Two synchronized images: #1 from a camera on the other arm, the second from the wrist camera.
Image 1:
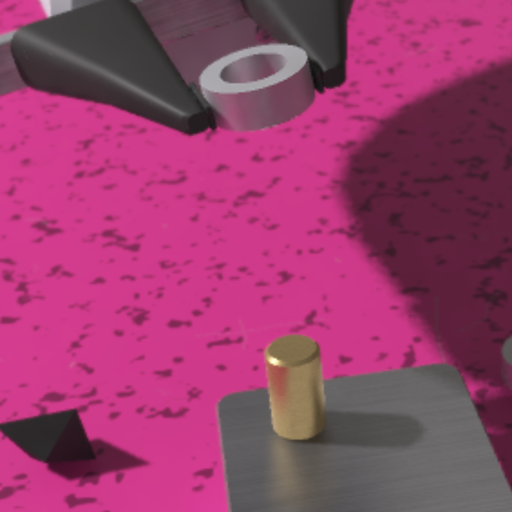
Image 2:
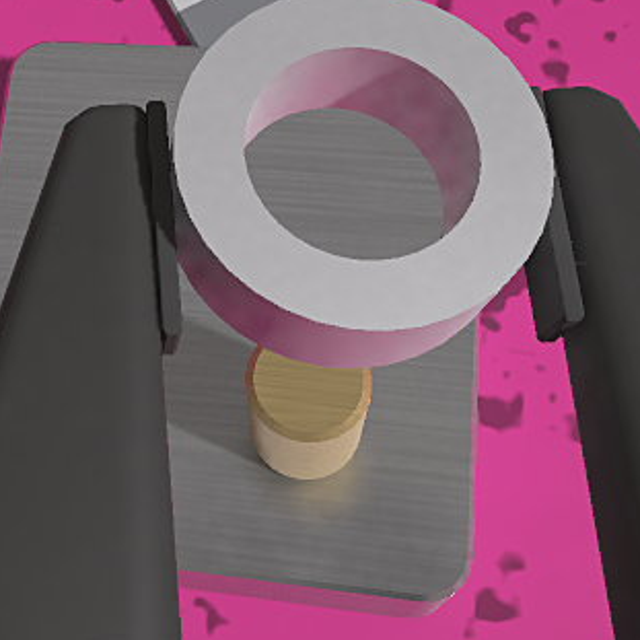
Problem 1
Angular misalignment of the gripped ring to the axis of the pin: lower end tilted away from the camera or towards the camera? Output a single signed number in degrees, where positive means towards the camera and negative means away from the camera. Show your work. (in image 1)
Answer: If it were straight, the gripped ring would be seen about 68° from end-on
It's seen about 67° from end-on
Its top leans 68 - 67 = 1° towards the camera, so its lower end points away from the camera
=> -1
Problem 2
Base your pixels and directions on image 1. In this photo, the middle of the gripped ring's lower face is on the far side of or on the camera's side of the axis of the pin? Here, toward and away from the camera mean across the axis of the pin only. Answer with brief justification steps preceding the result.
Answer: Image 1: lower end at [263, 106], pin at [292, 348]
Image 2: lower end at [335, 203], pin at [308, 379]
Let g be the gap along the axis, d the offset away from image 1's camera, and s the offset to the right in image 1
s ≈ -1.0 mm
In image 1 it looks 49.0 mm out along the axis: 0.83 g + 0.55 d = 49.0
In image 2 it looks 11.3 mm out along the axis: 0.25 g - 0.97 d + 0.06 s = 11.3
Solving: g = 57.1 mm, d = 3.0 mm
=> Far side
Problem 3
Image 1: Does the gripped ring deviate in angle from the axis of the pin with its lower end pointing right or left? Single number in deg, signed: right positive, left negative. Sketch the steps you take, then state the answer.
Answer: Lower end at [263, 106]
10 mm back along its center line: [251, 60]
If it were straight, that would be at [258, 58]
The difference has a component of 7.1 px left
At about 5.09 px/mm, that's 7.1 / 5.09 = 1.4 mm
Its top leans asin(1.4 / 10) = 8° that way, so its lower end points right
=> 8
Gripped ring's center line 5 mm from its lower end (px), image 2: [350, 172]
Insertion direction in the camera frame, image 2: [0.19, 0.37, 0.91]
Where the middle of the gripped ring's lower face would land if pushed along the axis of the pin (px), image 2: [313, 407]
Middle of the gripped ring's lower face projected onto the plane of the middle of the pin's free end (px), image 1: [287, 341]
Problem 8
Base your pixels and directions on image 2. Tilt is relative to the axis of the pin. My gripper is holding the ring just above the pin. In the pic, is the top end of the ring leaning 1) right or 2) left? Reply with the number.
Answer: 1
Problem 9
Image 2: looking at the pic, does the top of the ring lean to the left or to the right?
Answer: right
